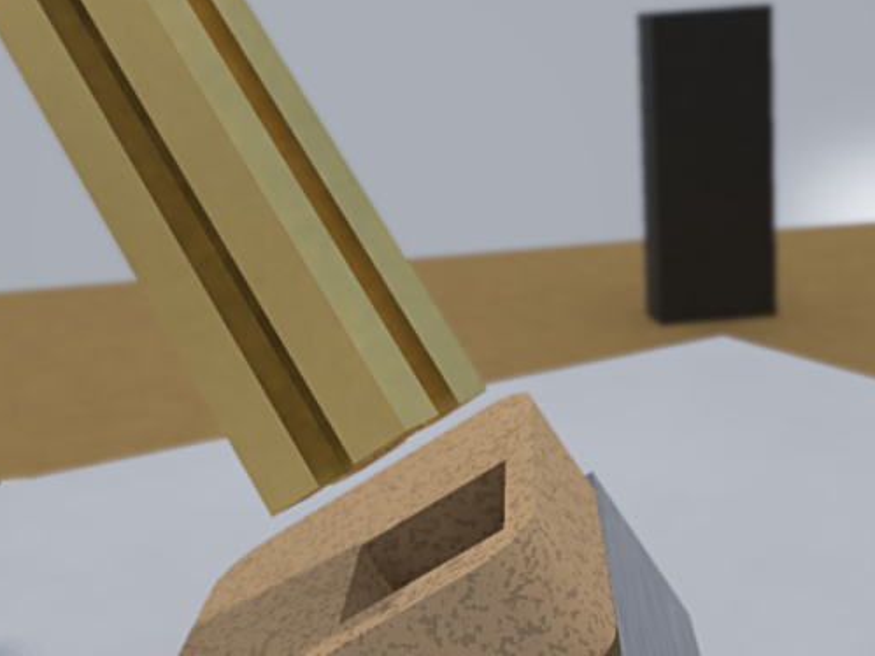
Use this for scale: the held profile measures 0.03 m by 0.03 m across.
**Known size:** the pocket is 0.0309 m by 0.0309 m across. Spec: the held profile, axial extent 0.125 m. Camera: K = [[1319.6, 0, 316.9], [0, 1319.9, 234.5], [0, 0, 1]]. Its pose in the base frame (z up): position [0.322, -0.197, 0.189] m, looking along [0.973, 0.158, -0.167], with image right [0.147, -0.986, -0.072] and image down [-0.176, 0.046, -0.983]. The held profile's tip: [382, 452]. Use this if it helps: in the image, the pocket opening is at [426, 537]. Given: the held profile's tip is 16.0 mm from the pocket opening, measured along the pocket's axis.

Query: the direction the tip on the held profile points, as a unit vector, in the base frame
[-0.27, -0.49, -0.82]
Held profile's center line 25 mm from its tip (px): [306, 323]
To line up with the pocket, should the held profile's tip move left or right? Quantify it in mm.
2.0 mm left
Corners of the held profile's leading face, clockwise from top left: [271, 517], [406, 430], [488, 390], [362, 470]
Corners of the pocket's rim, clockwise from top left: [360, 545], [506, 459], [504, 528], [338, 625]
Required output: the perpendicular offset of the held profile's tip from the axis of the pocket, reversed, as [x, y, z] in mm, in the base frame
[-0.5, 1.7, -1.0]
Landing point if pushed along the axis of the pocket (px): [436, 530]
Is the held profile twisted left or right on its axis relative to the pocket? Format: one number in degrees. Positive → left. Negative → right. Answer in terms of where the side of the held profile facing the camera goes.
16.8
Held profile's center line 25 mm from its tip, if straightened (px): [297, 328]
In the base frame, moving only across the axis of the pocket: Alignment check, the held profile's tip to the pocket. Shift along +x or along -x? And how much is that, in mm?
0.5 mm -x
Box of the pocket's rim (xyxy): [338, 459, 506, 625]
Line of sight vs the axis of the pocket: 73.1°
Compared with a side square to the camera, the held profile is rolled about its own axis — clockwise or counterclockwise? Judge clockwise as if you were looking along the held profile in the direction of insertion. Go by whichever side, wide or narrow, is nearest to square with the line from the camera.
Clockwise
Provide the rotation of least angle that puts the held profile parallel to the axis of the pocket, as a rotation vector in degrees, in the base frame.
[0, -14, 8]
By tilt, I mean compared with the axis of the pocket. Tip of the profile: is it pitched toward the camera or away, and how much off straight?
Toward, 15.4°
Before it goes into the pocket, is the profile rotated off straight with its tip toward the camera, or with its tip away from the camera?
It's rotated with its tip toward the camera.
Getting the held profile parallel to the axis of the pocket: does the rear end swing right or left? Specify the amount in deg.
3.9° left
